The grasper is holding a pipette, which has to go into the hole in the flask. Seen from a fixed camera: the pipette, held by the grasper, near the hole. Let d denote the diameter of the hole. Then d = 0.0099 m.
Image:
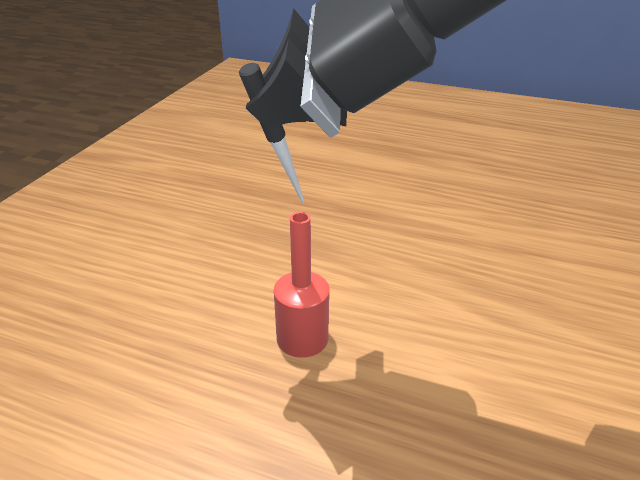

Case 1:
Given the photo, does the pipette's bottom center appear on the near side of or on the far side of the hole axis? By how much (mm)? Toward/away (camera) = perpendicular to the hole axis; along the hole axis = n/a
7.1 mm to the far side

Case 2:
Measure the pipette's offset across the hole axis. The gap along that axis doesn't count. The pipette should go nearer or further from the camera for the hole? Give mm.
Nearer, 7.1 mm.

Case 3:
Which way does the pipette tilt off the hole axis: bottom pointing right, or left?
Right

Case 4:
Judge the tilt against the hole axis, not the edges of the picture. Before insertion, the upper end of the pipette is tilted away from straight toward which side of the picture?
Left

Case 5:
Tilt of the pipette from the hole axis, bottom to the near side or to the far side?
Far side

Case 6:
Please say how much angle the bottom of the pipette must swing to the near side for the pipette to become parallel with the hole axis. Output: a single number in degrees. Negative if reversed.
+11.3

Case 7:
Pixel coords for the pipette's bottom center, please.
x=303, y=201

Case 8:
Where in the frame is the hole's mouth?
x=300, y=217

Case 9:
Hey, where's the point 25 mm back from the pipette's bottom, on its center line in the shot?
x=291, y=172

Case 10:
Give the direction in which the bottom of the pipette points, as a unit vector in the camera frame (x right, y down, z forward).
[0.26, 0.64, 0.72]

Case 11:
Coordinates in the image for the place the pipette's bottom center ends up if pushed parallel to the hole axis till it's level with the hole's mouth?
x=303, y=211

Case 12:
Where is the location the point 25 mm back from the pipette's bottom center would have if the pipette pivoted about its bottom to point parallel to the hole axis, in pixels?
x=302, y=166

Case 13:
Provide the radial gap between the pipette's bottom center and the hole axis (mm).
7.4
